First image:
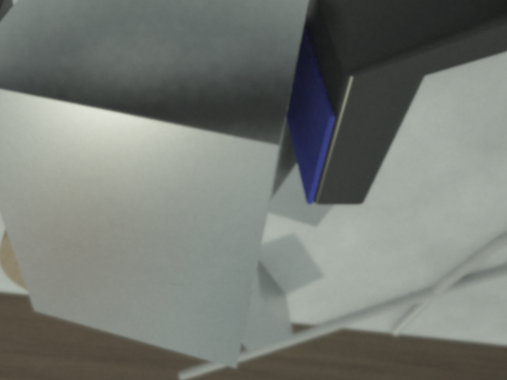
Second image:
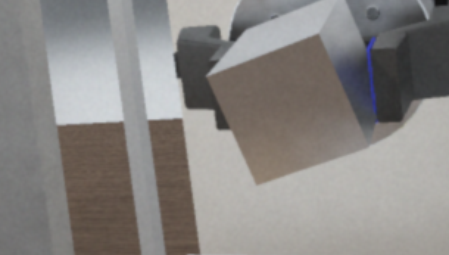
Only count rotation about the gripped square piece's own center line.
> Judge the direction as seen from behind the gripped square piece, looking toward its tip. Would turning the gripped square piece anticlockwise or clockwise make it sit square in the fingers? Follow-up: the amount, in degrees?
Anticlockwise, 16.6 degrees

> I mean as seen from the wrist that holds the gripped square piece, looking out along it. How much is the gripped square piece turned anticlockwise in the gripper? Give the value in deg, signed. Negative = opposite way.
-16.6

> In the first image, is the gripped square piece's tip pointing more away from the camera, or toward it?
Away
